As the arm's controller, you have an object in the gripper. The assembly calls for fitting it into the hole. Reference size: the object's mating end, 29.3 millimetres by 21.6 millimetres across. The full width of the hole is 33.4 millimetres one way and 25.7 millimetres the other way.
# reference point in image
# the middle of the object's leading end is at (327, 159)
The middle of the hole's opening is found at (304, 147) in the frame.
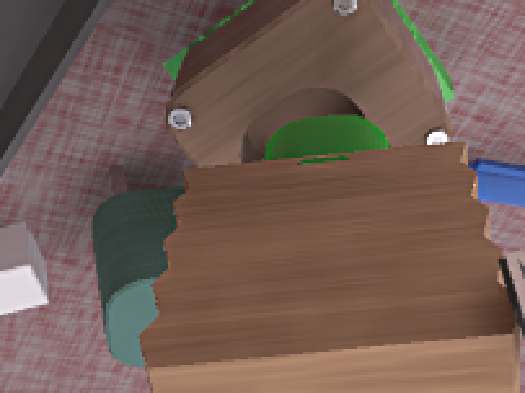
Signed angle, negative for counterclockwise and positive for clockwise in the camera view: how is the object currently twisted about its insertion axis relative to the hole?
29°
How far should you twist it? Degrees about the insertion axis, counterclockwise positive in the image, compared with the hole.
+29
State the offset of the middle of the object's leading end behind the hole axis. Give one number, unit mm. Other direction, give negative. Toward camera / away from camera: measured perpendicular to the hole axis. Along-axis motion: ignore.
-5.1
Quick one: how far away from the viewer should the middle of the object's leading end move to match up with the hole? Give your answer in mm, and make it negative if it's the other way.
5.1
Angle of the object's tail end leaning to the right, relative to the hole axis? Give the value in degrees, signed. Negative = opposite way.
0
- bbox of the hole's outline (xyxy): [240, 88, 369, 203]
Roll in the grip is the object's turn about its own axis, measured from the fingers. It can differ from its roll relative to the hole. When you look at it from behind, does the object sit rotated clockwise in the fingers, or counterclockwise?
clockwise
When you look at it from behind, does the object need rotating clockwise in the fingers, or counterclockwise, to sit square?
counterclockwise
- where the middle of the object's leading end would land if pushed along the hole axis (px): (326, 127)
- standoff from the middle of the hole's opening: 20.2 mm
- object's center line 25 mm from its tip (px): (329, 206)
